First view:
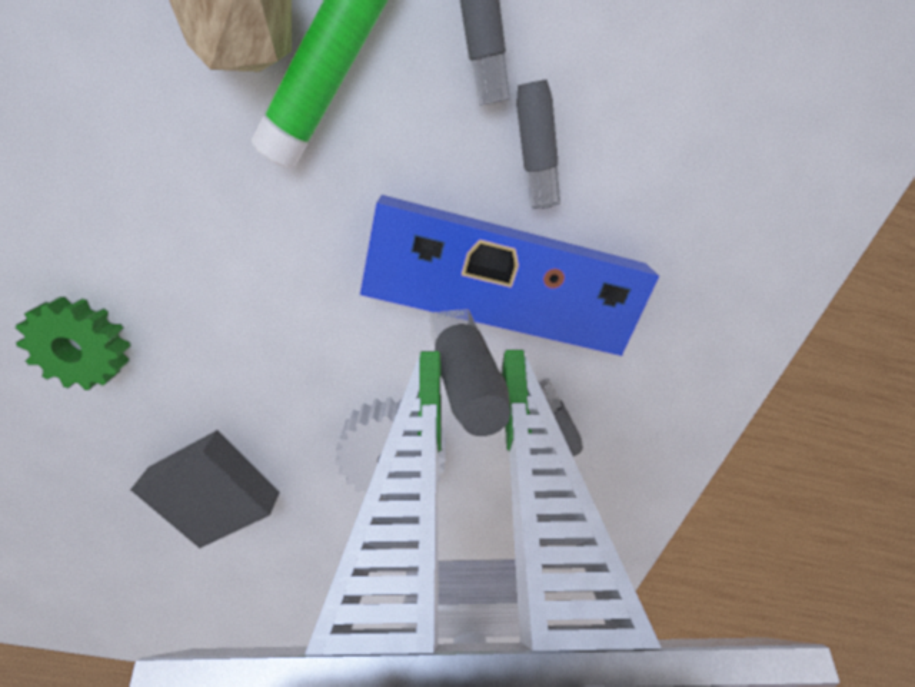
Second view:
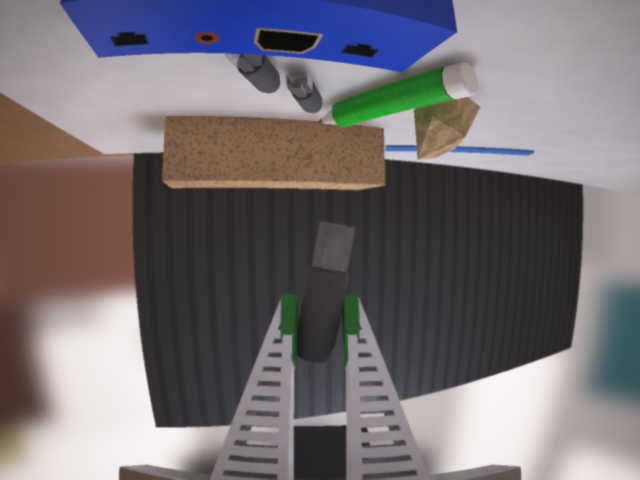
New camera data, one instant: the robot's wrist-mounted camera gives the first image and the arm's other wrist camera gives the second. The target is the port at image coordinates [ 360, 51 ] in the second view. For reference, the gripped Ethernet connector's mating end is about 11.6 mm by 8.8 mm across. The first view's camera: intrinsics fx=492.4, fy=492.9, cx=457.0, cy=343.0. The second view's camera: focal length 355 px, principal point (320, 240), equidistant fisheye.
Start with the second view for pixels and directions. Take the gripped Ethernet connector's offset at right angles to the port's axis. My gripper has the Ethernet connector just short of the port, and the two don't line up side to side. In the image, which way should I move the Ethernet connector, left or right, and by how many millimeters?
Right, 8.5 mm

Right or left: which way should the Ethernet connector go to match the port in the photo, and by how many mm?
Right, 8.5 mm

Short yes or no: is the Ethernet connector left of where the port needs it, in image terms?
Yes

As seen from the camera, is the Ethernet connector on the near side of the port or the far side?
near

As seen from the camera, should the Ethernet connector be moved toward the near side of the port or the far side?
far

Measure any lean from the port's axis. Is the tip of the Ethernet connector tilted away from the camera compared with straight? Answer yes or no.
yes

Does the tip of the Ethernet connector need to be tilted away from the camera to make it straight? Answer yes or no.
no

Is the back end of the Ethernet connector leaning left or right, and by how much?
Left, 10°
